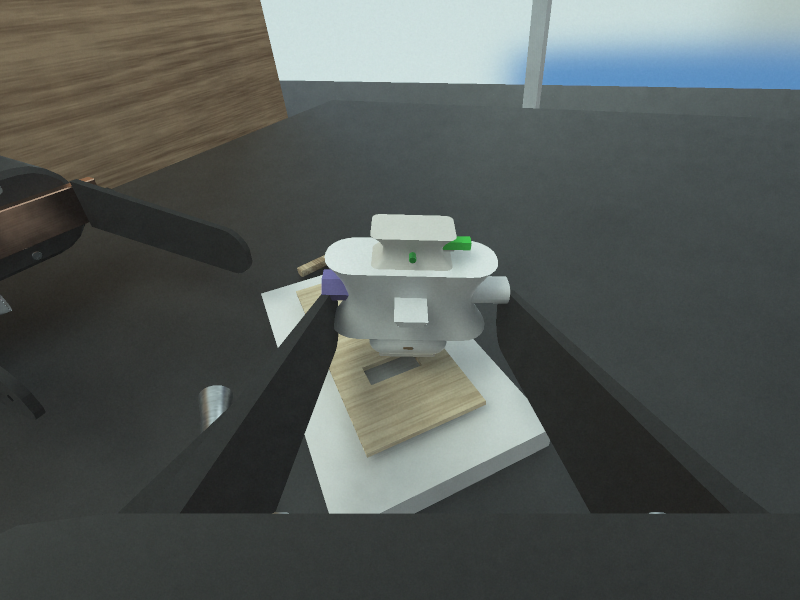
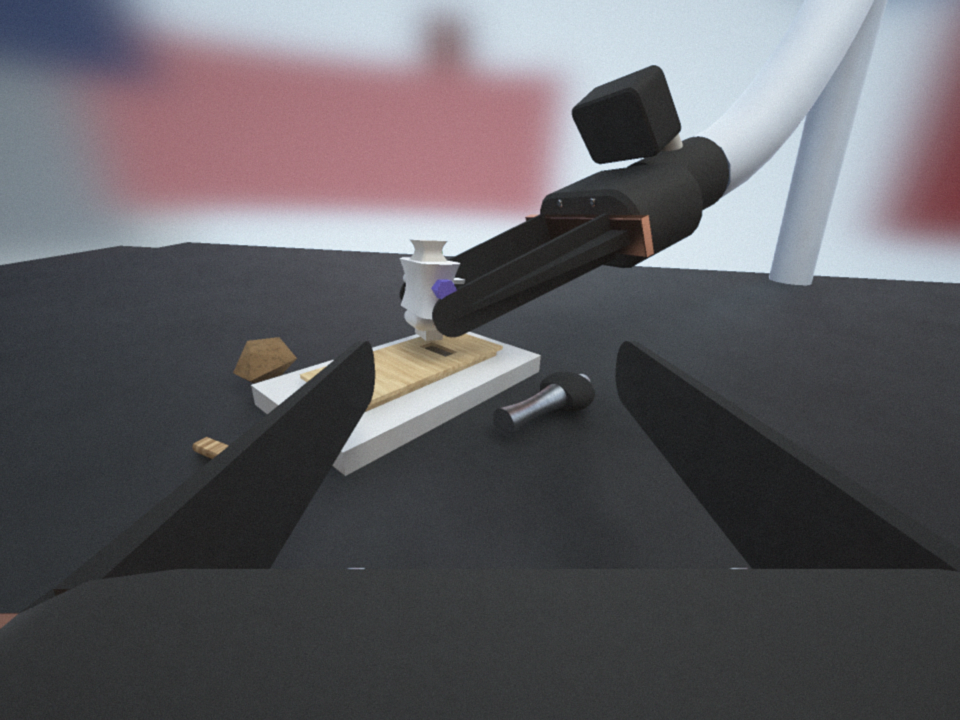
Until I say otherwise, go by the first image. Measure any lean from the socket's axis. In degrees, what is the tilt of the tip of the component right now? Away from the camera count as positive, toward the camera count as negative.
+3°
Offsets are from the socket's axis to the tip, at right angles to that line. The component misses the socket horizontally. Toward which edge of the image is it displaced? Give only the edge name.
right
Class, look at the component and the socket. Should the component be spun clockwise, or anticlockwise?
anticlockwise
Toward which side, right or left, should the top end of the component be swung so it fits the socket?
left
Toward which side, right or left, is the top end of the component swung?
right
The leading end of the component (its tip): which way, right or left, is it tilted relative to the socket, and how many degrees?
Left, 6°
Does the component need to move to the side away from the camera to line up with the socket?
No
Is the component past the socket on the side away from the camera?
Yes
